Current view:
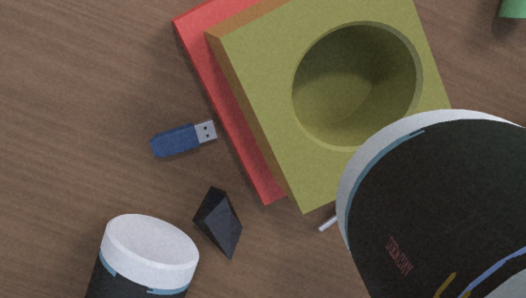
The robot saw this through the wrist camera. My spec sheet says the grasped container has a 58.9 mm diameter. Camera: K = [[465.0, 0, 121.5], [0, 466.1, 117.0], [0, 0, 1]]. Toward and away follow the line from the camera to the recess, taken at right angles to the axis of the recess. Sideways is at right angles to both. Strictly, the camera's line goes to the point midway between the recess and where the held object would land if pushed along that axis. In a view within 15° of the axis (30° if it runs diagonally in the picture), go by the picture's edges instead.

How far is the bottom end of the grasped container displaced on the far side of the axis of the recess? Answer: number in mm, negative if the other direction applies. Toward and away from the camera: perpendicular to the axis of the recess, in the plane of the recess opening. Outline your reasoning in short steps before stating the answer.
Leading end at (439, 203), recess at (355, 88)
Gap along the axis ≈ 90.1 mm
Pushed straight in, it lands at (318, 123)
Its miss has a component of 13.4 px towards the camera
Scale that way ≈ 1.95 px/mm
Offset = 13.4 / 1.95 = 6.9 mm
So: -6.9
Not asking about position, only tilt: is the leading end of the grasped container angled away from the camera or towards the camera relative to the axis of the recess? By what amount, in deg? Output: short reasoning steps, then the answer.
If it were straight, the grasped container would be seen about 41° from end-on
It's seen about 29° from end-on
Its back end leans 41 - 29 = 12° towards the camera, so its leading end points away from the camera
So: away, 12 deg
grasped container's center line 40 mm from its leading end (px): (514, 274)
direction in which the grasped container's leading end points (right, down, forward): [0.23, -0.22, 0.95]
